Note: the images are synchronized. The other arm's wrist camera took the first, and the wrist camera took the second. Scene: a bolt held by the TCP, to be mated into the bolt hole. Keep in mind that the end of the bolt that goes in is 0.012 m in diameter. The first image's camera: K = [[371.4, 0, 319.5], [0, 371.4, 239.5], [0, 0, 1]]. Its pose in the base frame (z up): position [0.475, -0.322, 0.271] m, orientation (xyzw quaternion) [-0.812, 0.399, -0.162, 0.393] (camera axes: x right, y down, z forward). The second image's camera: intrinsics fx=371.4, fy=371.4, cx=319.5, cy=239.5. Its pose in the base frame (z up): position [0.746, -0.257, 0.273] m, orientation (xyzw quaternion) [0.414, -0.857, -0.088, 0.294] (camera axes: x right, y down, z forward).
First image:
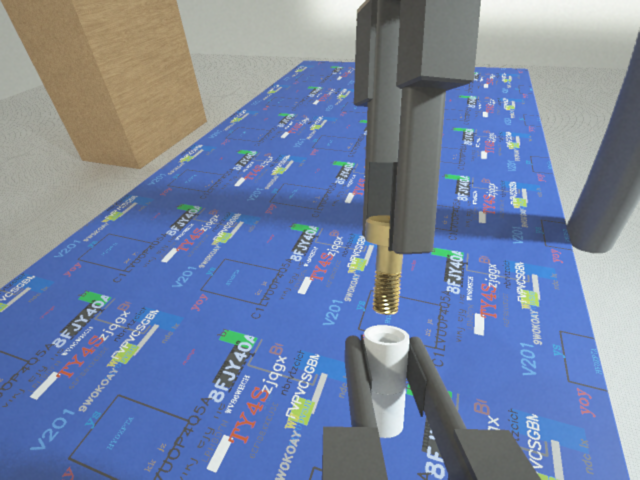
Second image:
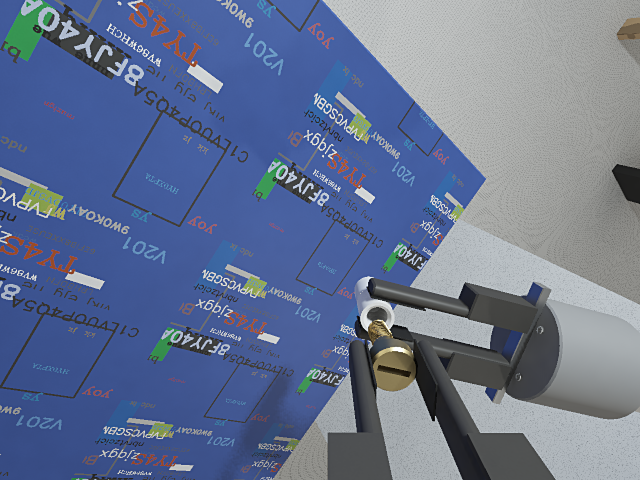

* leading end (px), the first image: (385, 309)
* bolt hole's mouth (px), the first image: (386, 334)
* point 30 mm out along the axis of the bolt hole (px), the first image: (390, 272)
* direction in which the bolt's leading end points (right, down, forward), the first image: [-0.04, 0.97, 0.23]
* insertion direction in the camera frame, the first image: [-0.02, 0.98, 0.20]
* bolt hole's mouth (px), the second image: (377, 318)
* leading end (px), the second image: (377, 328)
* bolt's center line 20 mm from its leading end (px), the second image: (384, 346)
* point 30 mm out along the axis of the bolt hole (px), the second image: (385, 343)
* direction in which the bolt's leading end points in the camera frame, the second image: [-0.02, -0.23, 0.97]
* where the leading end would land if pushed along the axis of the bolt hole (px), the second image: (375, 319)
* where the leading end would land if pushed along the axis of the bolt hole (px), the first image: (383, 333)
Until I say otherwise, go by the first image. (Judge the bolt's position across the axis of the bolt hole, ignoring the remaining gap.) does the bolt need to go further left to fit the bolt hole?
no
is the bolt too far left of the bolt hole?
yes
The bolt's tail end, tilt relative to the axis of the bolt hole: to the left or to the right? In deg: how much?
1° right
